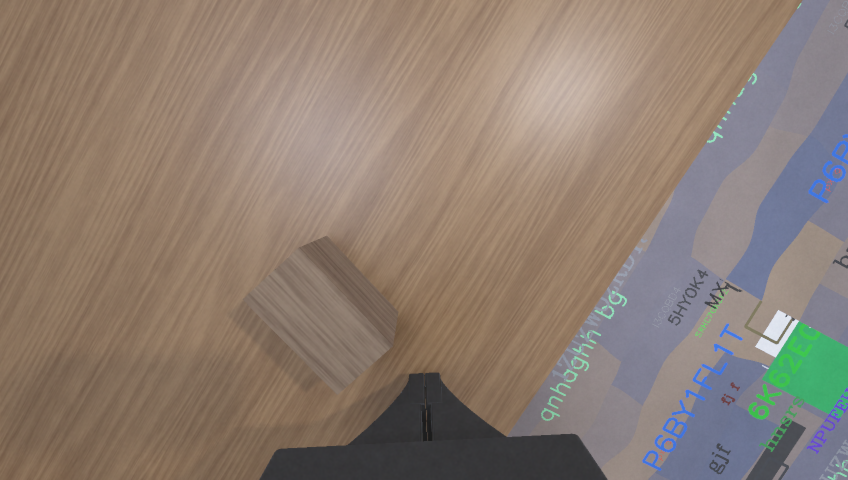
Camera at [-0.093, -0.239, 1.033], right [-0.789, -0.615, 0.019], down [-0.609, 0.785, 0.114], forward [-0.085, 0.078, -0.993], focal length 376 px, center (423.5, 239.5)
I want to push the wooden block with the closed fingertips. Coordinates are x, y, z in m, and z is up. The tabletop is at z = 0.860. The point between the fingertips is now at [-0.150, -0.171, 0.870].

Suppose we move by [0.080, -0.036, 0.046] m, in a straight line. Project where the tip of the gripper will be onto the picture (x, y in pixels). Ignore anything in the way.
[297, 236]

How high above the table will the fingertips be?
0.056 m

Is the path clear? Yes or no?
No

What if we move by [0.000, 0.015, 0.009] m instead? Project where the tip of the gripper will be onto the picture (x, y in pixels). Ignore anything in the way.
[404, 428]

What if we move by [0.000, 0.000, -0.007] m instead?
[424, 384]

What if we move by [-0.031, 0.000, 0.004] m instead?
[479, 436]
